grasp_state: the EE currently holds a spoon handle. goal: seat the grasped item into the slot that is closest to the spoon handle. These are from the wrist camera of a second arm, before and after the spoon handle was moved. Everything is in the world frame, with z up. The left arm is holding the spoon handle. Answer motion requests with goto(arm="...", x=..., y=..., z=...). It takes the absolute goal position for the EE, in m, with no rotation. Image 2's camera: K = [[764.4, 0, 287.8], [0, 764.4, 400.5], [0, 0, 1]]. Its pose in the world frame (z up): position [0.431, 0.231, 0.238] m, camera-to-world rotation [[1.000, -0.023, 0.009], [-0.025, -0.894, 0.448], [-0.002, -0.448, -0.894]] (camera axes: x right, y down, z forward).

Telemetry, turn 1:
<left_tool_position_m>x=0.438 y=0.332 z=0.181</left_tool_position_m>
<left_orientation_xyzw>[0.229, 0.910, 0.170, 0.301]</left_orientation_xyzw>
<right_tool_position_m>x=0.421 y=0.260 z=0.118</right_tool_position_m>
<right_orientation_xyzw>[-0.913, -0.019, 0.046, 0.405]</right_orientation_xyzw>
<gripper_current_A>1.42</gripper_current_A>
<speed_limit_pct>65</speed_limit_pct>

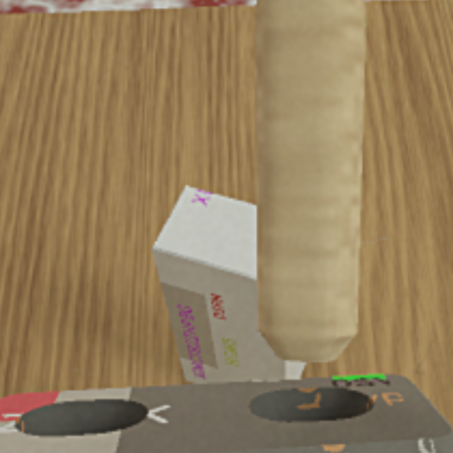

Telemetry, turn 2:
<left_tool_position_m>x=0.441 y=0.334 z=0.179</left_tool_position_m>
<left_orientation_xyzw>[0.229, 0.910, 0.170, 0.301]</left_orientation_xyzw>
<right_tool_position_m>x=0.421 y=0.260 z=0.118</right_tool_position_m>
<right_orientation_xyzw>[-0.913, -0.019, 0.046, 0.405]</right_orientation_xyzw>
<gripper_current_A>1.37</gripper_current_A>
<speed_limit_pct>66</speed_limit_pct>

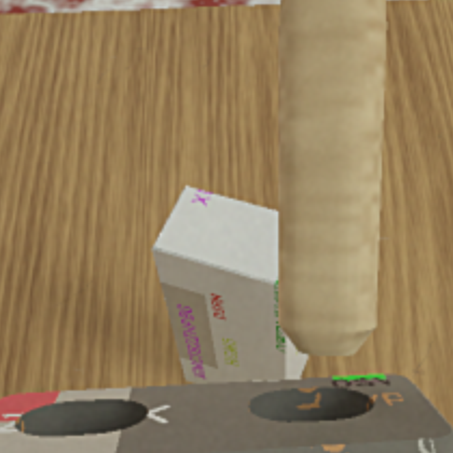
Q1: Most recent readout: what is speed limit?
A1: 66%
